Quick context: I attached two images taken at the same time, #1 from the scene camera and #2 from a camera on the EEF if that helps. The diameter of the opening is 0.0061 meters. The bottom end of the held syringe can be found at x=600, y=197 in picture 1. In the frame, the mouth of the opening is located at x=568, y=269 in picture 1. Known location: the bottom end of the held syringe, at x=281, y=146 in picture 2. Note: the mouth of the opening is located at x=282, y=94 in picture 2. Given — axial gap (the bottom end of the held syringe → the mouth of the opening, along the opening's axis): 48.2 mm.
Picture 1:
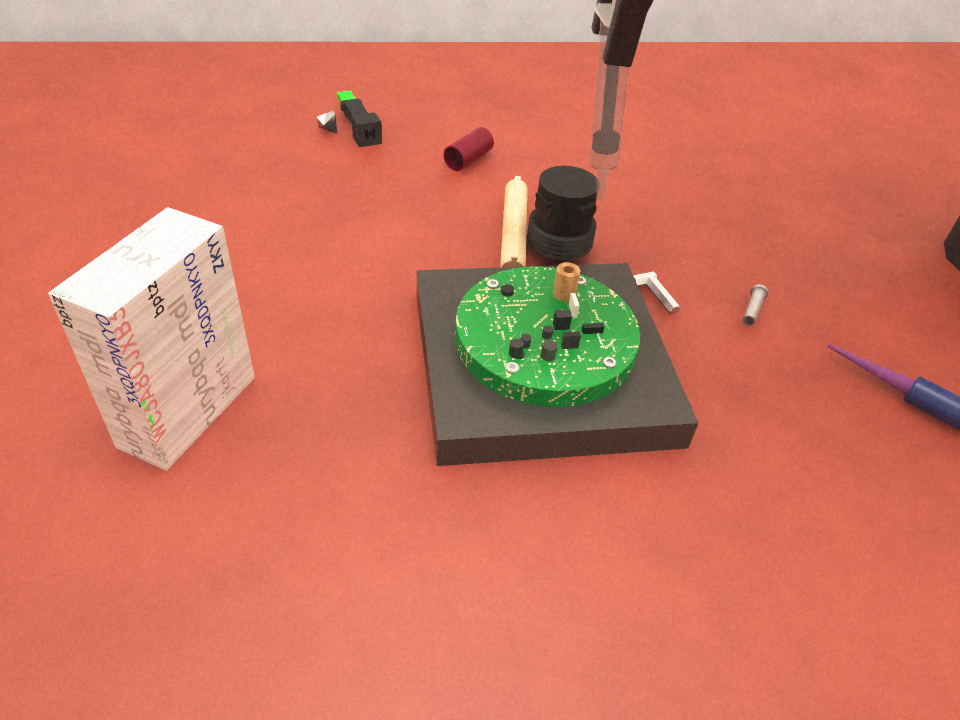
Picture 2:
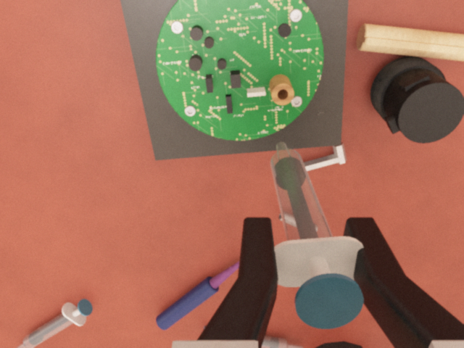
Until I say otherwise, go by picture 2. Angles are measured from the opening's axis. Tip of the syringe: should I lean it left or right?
Right.

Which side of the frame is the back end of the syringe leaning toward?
Right

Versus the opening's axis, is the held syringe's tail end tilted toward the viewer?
Yes

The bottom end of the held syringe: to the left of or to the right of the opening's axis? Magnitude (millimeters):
8 mm left

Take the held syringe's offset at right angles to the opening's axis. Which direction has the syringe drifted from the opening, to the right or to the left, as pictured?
It has drifted to the left.

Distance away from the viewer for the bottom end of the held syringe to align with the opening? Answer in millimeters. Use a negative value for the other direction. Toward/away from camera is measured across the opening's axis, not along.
-6

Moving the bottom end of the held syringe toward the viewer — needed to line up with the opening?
Yes
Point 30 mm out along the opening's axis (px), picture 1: x=577, y=222
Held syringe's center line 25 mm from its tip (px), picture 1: x=605, y=150
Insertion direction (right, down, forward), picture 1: [-0.06, 0.71, 0.70]
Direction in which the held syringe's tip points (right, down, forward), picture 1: [0.03, 0.71, 0.71]
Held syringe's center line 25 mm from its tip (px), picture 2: x=288, y=169
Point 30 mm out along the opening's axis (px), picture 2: x=289, y=115
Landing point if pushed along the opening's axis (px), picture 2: x=272, y=107
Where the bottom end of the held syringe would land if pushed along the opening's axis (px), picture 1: x=584, y=276
